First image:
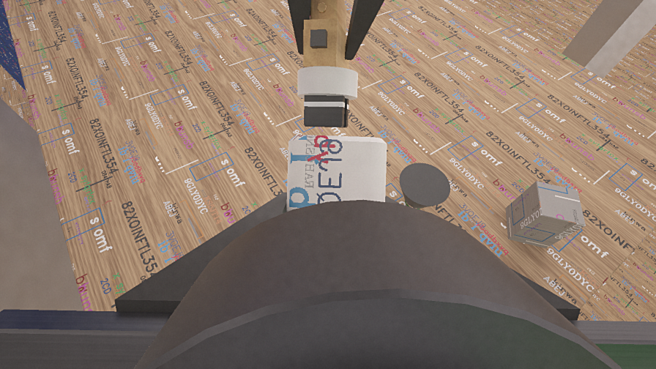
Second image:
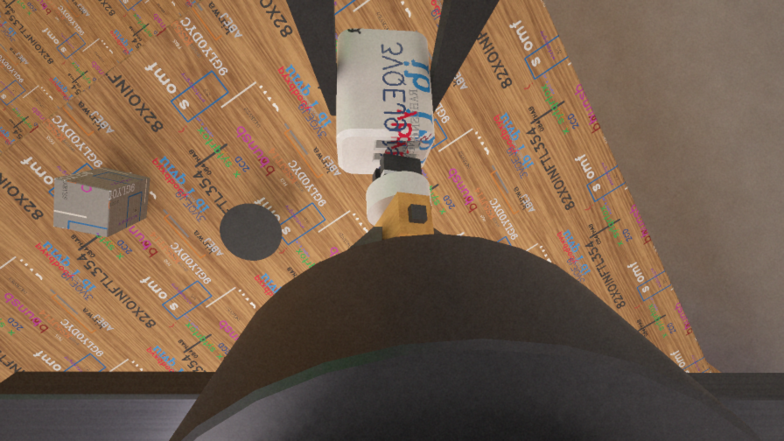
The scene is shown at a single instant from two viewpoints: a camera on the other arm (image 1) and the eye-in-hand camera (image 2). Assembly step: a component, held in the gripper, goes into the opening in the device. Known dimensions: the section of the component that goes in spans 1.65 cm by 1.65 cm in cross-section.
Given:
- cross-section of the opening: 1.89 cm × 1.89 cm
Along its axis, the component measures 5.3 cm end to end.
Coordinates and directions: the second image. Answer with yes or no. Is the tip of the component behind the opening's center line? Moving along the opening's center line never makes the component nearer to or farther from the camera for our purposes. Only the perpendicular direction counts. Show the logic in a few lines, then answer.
The second image: tip at [395, 166], opening at [396, 152]
The first image: tip at [326, 127], opening at [325, 139]
Let g be the gap along the axis, d the offset away from the second image's camera, and s the offset to the right in the second image
s ≈ -0.9 mm
In the second image it looks 6.1 mm out along the axis: 0.89 g + 0.46 d = 6.1
In the first image it looks 5.7 mm out along the axis: 0.99 g - 0.13 d + 0.02 s = 5.7
Solving: g = 6.0 mm, d = 1.7 mm
So: yes
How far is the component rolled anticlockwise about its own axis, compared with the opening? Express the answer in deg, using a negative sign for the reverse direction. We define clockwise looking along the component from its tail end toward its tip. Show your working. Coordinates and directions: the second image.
Across its tip, its midline runs from [378, 163] to [412, 168]
Matched to the opening, that would run from [377, 166] to [413, 166]
So it's rolled about 13° clockwise
So: -13
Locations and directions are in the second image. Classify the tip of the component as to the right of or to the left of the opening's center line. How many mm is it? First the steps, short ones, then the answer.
Tip at [395, 166], opening at [396, 152]
Gap along the axis ≈ 6.0 mm
Pushed straight in, it lands at [394, 154]
Its miss has a component of 2.0 px to the left
Scale that way ≈ 2.28 px/mm
Offset = 2.0 / 2.28 = 0.9 mm
So: left, 0.9 mm
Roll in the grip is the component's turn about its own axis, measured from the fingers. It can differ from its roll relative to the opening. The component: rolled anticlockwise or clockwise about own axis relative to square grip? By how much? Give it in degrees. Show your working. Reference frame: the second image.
Across its tip, its midline runs from [378, 163] to [412, 168]
Square in the fingers, that would run from [377, 167] to [413, 165]
So it's rolled about 18° clockwise
So: clockwise, 18°
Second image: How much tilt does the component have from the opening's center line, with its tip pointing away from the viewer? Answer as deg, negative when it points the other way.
10
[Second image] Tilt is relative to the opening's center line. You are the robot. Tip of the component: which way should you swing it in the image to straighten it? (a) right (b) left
a
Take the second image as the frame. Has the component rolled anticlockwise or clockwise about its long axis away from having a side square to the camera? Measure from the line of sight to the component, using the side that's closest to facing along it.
clockwise
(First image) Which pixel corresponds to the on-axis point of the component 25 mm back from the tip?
[328, 68]
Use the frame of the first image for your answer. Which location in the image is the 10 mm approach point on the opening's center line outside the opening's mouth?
[325, 117]
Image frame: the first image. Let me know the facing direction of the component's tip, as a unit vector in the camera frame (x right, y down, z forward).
[-0.03, 0.98, 0.18]
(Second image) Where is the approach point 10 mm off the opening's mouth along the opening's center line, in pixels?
[397, 173]
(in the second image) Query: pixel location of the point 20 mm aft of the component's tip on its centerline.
[398, 206]
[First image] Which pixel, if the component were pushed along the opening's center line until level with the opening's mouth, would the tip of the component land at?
[326, 140]
